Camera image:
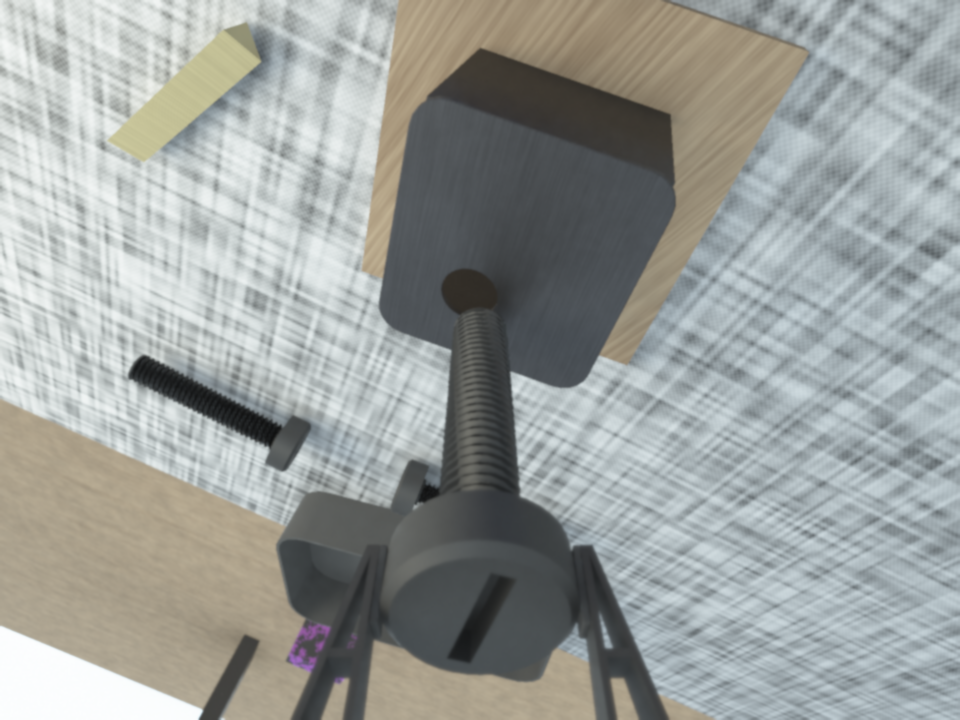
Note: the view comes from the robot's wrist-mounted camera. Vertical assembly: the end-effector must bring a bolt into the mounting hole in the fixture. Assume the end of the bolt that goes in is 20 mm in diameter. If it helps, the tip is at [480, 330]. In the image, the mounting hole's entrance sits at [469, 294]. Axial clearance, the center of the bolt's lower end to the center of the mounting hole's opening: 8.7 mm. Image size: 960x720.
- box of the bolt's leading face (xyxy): [455, 308, 504, 352]
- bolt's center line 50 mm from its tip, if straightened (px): [442, 426]

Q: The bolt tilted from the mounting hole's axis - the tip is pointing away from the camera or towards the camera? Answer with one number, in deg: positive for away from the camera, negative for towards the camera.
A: +13

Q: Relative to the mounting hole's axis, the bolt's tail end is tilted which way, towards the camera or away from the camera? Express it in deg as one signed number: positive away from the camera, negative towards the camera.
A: -13

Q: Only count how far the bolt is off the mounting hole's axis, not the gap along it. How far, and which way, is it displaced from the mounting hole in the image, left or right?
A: 9.0 mm right

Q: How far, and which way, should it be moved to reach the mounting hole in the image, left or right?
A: 9.0 mm left

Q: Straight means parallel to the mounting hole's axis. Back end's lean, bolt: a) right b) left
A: a

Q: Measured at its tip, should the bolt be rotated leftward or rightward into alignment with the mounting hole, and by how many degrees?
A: Rightward, 9°

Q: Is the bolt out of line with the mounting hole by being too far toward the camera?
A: No

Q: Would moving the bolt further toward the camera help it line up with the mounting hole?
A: Yes
